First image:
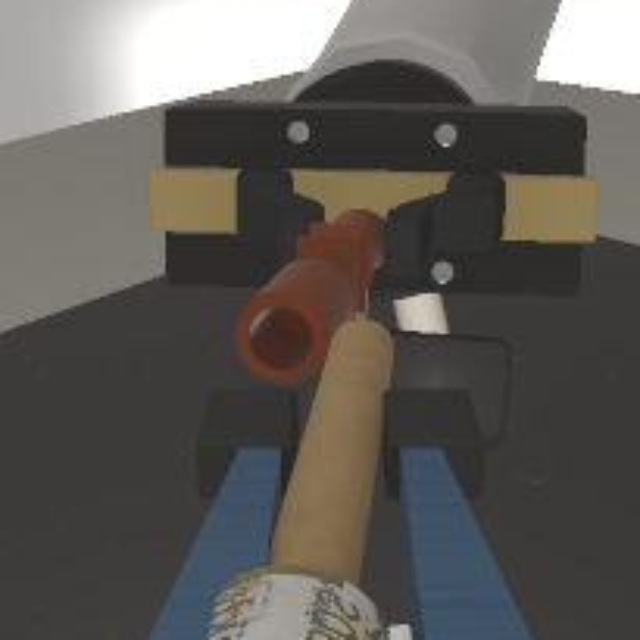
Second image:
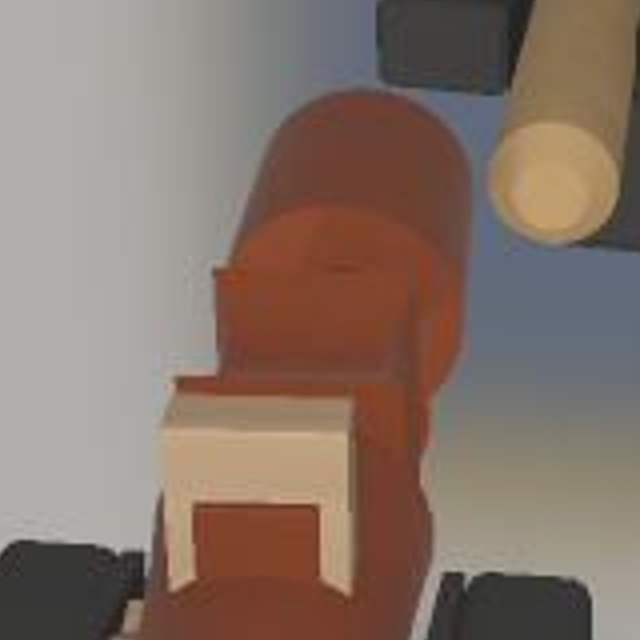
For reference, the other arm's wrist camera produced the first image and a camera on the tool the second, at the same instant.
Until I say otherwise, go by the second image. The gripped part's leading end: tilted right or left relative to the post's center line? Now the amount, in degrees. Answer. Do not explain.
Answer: Left, 4°

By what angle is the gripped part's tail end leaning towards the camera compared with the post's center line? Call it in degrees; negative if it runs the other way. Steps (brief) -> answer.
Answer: If it were straight, the gripped part would be seen about 26° from end-on
It's seen about 22° from end-on
Its tail end leans 26 - 22 = 4° closer to the camera, so its leading end points farther from the camera
=> +4

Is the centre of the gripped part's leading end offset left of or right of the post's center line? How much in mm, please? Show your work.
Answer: Leading end at x=367, y=190, post at x=550, y=195
Gap along the axis ≈ 1.3 mm
Pushed straight on, it lands at x=370, y=181
Its miss has a component of 176.4 px left
Scale that way ≈ 15.6 px/mm
Offset = 176.4 / 15.6 = 11.3 mm
=> Left, 11.3 mm

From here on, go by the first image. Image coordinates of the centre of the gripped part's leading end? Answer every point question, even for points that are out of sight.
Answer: x=281, y=339

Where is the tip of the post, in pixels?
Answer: x=363, y=344

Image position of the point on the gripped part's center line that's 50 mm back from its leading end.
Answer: x=345, y=258

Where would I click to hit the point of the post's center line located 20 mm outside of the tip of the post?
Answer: x=373, y=298

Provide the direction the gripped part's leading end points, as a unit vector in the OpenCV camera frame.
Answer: [-0.18, 0.22, -0.96]

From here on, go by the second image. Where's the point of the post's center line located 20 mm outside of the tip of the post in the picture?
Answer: x=519, y=343

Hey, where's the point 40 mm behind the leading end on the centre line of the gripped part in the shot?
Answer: x=301, y=504

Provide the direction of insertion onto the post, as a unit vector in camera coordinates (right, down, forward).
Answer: [0.07, -0.52, 0.85]

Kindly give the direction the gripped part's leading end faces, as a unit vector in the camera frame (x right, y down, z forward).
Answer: [-0.02, -0.48, 0.88]

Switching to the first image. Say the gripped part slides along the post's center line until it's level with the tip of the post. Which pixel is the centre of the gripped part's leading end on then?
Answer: x=279, y=342

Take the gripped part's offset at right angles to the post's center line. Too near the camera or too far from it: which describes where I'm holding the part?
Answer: Too far from it.
